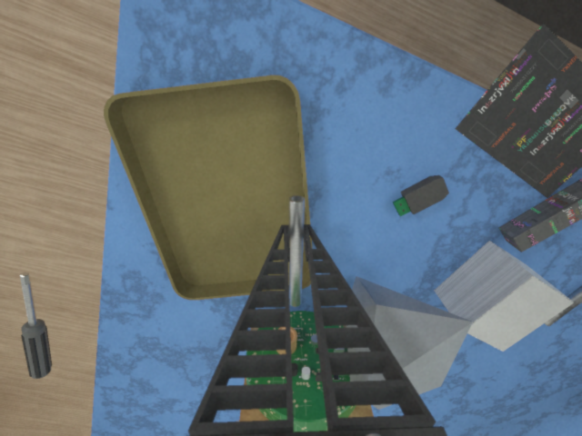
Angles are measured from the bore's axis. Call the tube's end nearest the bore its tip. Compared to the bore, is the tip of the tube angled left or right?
Right.
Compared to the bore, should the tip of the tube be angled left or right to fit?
Left.
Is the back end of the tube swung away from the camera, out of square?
No
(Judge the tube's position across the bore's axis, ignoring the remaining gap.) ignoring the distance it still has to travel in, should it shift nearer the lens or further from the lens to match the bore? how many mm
nearer the lens, 13.7 mm
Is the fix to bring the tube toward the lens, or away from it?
Toward the lens, 13.7 mm.
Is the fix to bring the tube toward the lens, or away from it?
Toward the lens, 13.7 mm.
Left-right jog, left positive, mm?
5.8 mm
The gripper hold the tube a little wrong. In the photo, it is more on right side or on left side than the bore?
Right side
